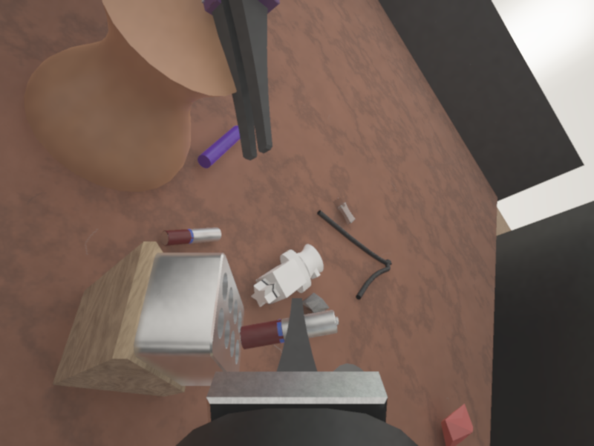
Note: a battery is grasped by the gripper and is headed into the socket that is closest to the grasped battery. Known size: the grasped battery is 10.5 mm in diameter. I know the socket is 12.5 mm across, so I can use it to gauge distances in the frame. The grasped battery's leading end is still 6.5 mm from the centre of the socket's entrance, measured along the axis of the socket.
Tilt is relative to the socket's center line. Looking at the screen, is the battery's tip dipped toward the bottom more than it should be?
Yes

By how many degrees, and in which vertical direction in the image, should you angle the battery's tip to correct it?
9.7° up

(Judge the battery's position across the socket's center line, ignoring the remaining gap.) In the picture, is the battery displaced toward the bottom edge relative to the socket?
Yes

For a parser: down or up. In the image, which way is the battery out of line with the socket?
down

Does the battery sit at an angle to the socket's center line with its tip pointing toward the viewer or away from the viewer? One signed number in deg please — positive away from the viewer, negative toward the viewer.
+5.1

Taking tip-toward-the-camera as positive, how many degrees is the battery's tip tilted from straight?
-5.1 degrees

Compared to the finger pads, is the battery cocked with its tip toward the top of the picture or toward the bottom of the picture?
down

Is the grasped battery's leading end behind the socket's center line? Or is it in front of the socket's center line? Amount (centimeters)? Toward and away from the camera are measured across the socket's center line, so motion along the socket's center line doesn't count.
Unclear from this view: somewhere between 0.1 cm behind and 1.2 cm behind. A closer look or another angle would help.
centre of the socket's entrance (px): (227, 334)
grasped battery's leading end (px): (242, 337)
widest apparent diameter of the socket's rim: 28 px
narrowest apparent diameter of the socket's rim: 5 px
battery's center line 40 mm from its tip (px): (327, 322)
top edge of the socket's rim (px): (228, 320)
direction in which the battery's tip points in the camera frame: [-0.98, 0.19, 0.03]
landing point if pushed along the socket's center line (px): (228, 337)
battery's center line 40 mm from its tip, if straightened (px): (328, 337)
